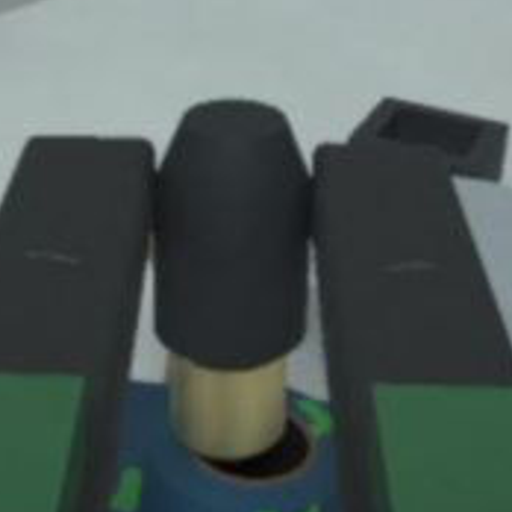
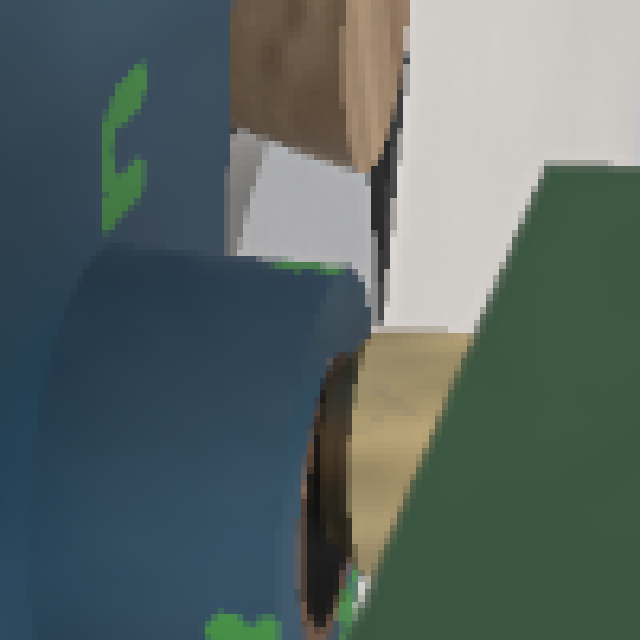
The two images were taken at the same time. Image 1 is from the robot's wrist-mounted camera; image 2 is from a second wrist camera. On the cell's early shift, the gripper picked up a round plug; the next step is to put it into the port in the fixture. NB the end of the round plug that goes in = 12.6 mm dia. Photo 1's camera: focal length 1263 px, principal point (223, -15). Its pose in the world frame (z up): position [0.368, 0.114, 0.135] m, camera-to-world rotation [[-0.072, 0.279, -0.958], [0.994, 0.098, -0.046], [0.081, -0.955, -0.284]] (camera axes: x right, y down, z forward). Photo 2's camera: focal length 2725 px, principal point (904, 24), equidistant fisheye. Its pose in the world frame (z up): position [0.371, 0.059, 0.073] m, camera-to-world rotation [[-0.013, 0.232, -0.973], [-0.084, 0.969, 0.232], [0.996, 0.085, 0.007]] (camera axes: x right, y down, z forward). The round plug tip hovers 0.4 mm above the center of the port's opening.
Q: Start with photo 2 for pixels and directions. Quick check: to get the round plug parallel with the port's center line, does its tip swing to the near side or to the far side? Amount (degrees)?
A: Near side, 2°
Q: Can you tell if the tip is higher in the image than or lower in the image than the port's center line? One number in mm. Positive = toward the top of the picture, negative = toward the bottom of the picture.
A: +2.4
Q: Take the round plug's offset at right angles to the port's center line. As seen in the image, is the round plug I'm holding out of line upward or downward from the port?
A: upward
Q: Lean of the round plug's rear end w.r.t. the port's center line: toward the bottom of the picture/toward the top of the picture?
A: Up
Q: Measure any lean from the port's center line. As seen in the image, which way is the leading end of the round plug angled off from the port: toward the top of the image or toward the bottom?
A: bottom
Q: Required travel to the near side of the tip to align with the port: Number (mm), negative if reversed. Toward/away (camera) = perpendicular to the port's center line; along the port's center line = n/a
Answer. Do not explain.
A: -1.1
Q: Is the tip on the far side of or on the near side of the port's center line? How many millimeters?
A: Near side, 1.1 mm
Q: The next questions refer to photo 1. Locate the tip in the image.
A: (227, 435)
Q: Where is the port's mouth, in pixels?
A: (250, 441)
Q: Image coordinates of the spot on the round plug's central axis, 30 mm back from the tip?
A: (233, 187)
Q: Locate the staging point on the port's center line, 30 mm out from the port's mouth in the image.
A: (275, 194)
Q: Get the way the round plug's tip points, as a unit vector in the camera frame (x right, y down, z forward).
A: [-0.02, 0.96, 0.28]
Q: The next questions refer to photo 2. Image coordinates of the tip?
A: (338, 453)
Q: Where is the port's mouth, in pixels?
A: (329, 500)
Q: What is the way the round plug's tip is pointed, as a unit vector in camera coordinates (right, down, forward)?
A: [-1.00, -0.03, 0.01]
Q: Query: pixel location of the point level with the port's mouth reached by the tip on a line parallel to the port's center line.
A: (330, 452)
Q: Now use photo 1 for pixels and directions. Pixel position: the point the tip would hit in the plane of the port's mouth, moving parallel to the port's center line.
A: (226, 438)
